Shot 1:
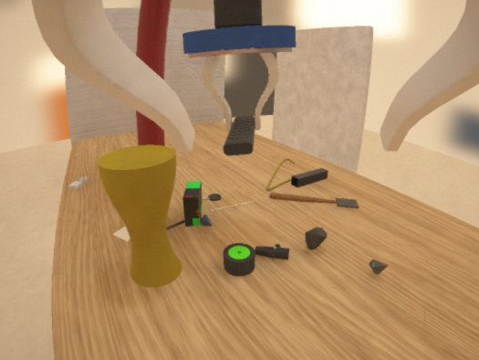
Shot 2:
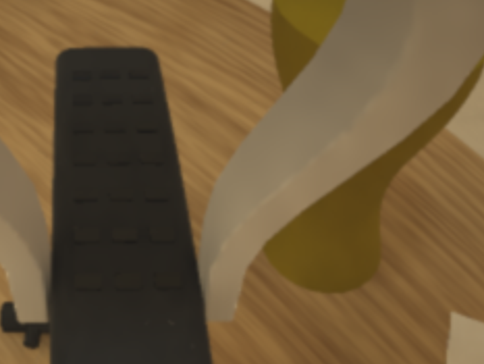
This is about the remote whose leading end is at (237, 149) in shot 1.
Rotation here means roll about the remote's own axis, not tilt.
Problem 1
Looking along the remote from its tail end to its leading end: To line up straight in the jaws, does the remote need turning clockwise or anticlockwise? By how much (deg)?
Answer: 2 degrees anticlockwise
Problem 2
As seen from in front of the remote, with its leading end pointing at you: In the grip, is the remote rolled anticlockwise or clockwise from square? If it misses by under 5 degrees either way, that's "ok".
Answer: ok
